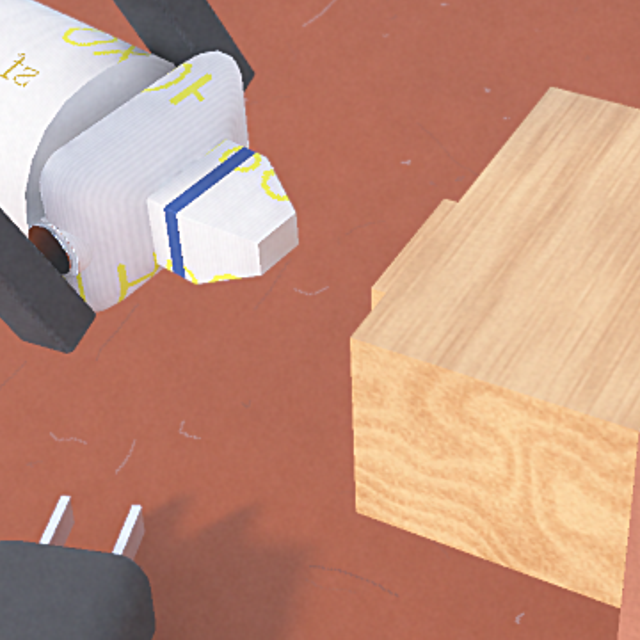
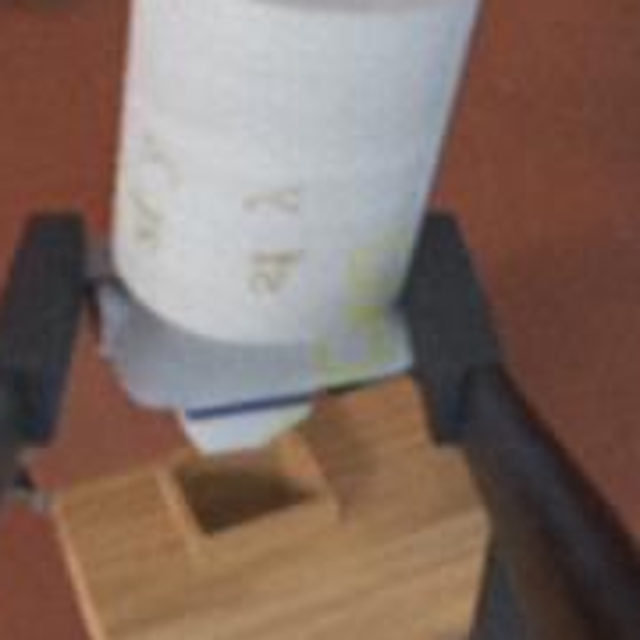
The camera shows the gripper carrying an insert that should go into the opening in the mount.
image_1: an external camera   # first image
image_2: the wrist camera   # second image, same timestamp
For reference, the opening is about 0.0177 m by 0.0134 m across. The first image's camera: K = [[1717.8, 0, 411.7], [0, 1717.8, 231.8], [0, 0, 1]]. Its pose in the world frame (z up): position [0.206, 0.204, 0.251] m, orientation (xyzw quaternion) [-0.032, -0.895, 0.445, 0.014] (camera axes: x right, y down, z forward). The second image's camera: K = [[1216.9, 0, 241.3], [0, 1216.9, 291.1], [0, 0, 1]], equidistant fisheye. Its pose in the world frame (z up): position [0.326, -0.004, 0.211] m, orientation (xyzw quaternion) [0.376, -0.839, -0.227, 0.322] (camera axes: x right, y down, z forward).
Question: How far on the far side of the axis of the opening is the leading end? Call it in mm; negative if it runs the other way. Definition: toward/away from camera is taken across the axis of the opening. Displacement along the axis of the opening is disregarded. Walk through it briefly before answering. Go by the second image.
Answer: The second image: leading end at (226, 434), opening at (245, 481)
The first image: leading end at (278, 243), opening at (409, 292)
Let g be the gap along the axis, d the offset away from the second image's camera, and s the offset to the right in the second image
s ≈ -2.0 mm
In the second image it looks 6.1 mm out along the axis: 0.61 g + 0.79 d + 0.01 s = 6.1
In the first image it looks 17.8 mm out along the axis: 0.94 g - 0.3 d - 0.17 s = 17.8
Solving: g = 16.9 mm, d = -5.3 mm
Answer: -5.3
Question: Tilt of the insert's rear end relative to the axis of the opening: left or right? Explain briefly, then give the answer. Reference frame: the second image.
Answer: Leading end at (226, 434)
50 mm back along its center line: (288, 89)
If it were straight, that would be at (197, 99)
The difference has a component of 92.3 px right
At about 10.21 px/mm, that's 92.3 / 10.21 = 9.0 mm
Its rear end leans asin(9.0 / 50) = 10° that way, so its leading end points left
Answer: Right
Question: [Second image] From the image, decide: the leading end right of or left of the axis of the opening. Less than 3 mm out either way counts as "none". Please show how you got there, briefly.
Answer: Leading end at (226, 434), opening at (245, 481)
Gap along the axis ≈ 16.9 mm
Pushed straight in, it lands at (233, 514)
Its miss has a component of 14.5 px left
Scale that way ≈ 7.32 px/mm
Offset = 14.5 / 7.32 = 2.0 mm
Answer: none
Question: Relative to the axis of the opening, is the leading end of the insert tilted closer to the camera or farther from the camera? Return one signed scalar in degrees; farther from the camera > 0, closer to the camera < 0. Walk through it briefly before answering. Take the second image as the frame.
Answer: If it were straight, the insert would be seen about 40° from end-on
It's seen about 43° from end-on
Its rear end leans 43 - 40 = 3° farther from the camera, so its leading end points closer to the camera
Answer: -3
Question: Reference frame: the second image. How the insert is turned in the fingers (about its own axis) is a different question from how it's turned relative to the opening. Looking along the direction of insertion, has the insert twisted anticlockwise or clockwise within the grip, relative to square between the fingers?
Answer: anticlockwise
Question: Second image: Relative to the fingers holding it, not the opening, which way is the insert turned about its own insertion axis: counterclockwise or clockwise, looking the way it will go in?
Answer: Counterclockwise
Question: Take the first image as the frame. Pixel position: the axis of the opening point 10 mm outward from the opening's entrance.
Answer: (340, 270)
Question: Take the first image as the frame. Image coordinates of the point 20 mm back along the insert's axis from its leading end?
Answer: (164, 186)
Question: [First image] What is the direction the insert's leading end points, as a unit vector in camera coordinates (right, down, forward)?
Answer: [0.80, 0.38, -0.47]
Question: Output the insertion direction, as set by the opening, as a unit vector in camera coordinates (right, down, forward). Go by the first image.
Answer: [0.90, 0.26, -0.36]
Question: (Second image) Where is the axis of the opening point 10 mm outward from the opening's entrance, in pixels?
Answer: (242, 435)
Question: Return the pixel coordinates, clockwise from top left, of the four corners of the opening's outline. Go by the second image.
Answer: (169, 467), (285, 428), (324, 496), (203, 538)
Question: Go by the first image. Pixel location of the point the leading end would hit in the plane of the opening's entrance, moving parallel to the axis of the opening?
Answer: (396, 280)
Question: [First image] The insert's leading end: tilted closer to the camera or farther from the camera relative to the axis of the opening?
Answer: Closer
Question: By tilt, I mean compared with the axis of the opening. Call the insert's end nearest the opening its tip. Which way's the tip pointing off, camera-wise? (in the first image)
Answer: Toward the camera.
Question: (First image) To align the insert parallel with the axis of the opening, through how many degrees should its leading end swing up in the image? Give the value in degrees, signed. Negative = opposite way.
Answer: 8
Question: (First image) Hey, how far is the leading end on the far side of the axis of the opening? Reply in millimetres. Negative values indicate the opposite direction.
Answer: -5.6
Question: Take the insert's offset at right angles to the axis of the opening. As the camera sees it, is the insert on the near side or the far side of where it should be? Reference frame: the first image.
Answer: the near side
